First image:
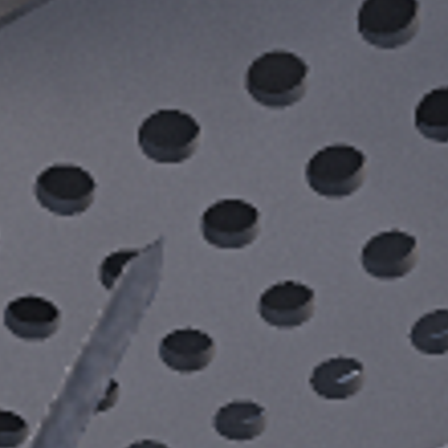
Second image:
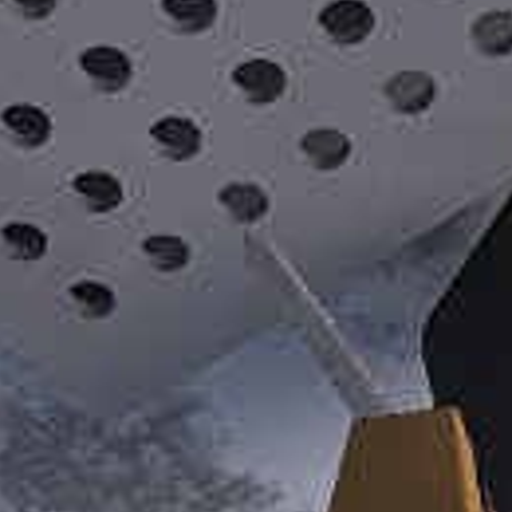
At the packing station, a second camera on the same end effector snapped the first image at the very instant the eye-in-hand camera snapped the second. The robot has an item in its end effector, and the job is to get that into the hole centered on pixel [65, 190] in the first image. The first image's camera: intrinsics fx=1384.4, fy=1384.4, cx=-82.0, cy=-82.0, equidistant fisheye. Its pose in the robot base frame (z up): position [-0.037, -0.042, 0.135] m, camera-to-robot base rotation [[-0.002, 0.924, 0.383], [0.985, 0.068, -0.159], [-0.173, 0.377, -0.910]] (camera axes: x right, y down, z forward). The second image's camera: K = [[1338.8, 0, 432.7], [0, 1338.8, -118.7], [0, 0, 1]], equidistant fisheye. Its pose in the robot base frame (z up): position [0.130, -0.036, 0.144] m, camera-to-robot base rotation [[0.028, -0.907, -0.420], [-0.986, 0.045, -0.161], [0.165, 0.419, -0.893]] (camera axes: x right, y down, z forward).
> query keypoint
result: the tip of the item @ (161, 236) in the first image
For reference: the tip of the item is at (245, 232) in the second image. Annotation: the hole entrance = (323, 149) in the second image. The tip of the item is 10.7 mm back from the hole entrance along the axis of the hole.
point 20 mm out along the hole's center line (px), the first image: (46, 315)
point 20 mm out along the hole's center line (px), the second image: (342, 263)
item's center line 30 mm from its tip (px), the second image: (356, 387)
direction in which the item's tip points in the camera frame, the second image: [-0.45, -0.25, 0.86]
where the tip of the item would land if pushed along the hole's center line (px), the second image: (241, 173)
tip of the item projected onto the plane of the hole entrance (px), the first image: (164, 174)
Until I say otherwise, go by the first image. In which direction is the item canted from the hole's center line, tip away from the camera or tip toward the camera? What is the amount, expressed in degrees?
toward, 9°
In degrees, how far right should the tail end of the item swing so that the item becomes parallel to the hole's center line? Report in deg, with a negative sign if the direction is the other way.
17
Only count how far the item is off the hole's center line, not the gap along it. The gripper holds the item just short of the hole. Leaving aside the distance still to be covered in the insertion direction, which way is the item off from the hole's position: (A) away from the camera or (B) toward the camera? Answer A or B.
B
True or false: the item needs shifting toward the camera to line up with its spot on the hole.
False
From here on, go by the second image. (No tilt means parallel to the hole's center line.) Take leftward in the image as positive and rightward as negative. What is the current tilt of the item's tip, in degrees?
17°
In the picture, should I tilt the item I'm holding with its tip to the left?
No
